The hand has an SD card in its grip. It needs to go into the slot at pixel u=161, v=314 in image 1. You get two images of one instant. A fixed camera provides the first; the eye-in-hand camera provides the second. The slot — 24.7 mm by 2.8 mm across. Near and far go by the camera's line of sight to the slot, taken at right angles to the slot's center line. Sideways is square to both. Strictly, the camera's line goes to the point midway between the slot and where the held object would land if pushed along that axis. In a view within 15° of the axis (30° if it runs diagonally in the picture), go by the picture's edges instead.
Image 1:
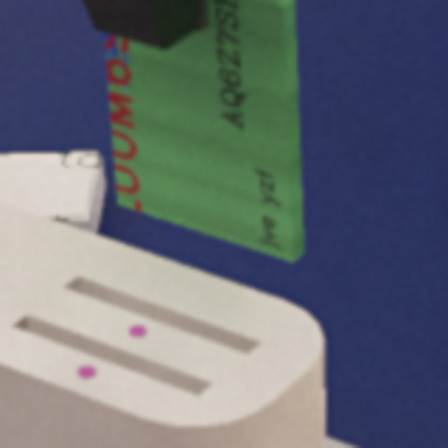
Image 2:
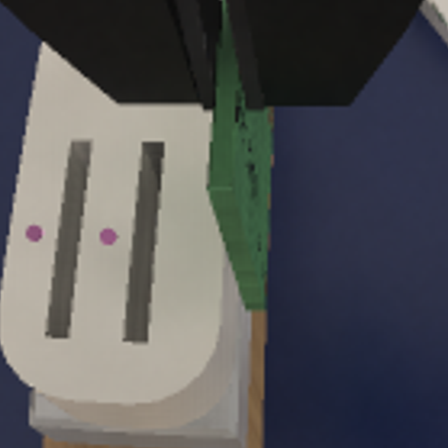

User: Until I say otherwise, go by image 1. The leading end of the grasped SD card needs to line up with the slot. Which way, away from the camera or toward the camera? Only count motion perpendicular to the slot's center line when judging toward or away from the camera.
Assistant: Toward

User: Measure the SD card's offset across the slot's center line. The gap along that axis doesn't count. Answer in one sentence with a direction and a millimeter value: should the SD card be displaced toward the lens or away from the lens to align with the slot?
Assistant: It should be displaced 12 mm toward the lens.

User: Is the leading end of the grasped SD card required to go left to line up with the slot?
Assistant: Yes

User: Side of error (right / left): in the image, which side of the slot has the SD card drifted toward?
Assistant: Right

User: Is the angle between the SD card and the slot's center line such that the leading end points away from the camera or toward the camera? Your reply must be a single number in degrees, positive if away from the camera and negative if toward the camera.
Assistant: 0

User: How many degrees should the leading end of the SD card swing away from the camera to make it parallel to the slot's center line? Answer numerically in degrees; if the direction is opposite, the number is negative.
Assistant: 0

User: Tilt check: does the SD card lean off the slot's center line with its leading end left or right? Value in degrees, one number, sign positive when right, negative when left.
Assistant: 1

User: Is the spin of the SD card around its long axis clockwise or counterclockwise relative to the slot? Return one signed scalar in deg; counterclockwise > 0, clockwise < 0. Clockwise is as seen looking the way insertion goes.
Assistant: 0
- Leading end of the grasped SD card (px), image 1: (209, 229)
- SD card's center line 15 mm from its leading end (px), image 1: (202, 113)
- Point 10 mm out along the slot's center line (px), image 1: (156, 236)
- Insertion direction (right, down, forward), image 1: [-0.04, 0.84, 0.54]
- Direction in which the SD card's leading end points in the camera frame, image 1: [-0.02, 0.84, 0.54]
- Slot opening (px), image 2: (144, 238)
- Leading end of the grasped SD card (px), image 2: (260, 208)
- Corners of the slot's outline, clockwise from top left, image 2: (142, 141), (165, 142), (147, 343), (122, 341)
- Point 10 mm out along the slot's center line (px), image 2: (127, 204)
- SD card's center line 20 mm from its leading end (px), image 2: (242, 124)
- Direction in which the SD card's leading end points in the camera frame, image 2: [0.00, 0.56, 0.83]
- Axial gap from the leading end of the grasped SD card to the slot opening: 3 mm
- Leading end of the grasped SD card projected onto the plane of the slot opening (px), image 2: (261, 217)
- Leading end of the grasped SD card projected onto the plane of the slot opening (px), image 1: (210, 251)

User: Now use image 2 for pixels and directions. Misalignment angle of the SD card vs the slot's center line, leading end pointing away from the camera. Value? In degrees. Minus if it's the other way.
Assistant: -1

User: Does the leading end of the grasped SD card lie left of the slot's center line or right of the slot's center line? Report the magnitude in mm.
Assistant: 14 mm right

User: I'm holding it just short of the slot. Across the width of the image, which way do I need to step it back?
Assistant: To the left.
